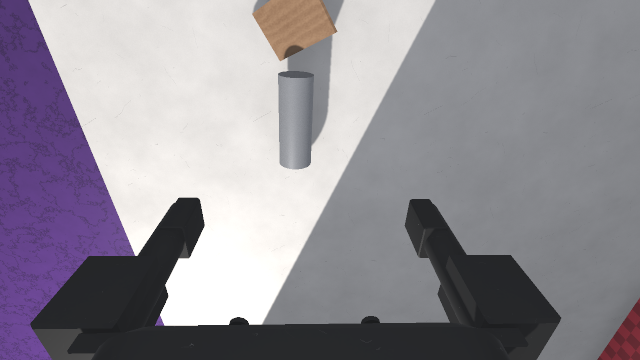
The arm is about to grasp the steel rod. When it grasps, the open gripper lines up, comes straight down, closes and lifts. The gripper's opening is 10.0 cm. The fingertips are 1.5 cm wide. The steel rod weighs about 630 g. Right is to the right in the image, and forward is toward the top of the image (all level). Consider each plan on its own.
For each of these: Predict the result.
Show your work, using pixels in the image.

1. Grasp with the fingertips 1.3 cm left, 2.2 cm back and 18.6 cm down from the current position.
Open fingertips: [246, 126] and [343, 127]
Their height above the table: 0.9 cm
Way in: clear.
The fingers overlap it by 2.5 cm from their tips.
Width at the pads: 3.3 cm
Once gripped, the pads press on it head-on.
Weight: about 630 g
Center of mass: [295, 121], 0.8 cm horizontally from the middle of where it's gripped
The pads can hold that.
Answer: It's held firmly, and lifts cleanly.

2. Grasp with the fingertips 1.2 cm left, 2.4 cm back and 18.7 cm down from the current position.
Open fingertips: [247, 126] and [343, 128]
Their height above the table: 0.8 cm
Way in: clear.
The fingers overlap it by 2.5 cm from their tips.
Width at the pads: 3.3 cm
Once gripped, the pads press on it head-on.
Weight: about 630 g
Center of mass: [295, 121], 1.0 cm horizontally from the middle of where it's gripped
The pads can hold that.
Answer: It's held firmly, and lifts cleanly.

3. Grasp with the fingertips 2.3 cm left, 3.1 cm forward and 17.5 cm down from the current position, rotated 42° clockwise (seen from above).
Open fingertips: [237, 35] and [320, 112]
Their height above the table: 2.1 cm
Way in: clear.
The fingers overlap it by 1.3 cm from their tips.
They meet a corner or a slope.
That's too steep for friction to hold.
Answer: It slips out as the fingers close.

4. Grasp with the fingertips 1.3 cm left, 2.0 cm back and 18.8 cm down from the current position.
Open fingertips: [247, 123] and [343, 125]
Their height above the table: 0.7 cm
Way in: clear.
The fingers overlap it by 2.6 cm from their tips.
Width at the pads: 3.3 cm
Once gripped, the pads press on it head-on.
Weight: about 630 g
Center of mass: [295, 121], 0.6 cm horizontally from the middle of where it's gripped
The pads can hold that.
Answer: It's held firmly, and lifts cleanly.

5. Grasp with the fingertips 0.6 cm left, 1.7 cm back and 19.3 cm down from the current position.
Open fingertips: [253, 118] and [348, 120]
Their height above the table: 0.2 cm
Way in: clear.
The fingers overlap it by 3.1 cm from their tips.
Width at the pads: 3.3 cm
Once gripped, the pads press on it head-on.
Weight: about 630 g
Center of mass: [295, 121], 0.2 cm horizontally from the middle of where it's gripped
The pads can hold that.
Answer: It's held firmly, and lifts cleanly.

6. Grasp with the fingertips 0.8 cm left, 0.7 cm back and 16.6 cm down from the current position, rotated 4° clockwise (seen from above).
Open fingertips: [246, 114] and [350, 122]
Their height above the table: 2.9 cm
Way in: clear.
The fingers overlap it by 0.5 cm from their tips.
They meet a corner or a slope.
That's too steep for friction to hold.
Answer: It slips out of the fingers as they lift.
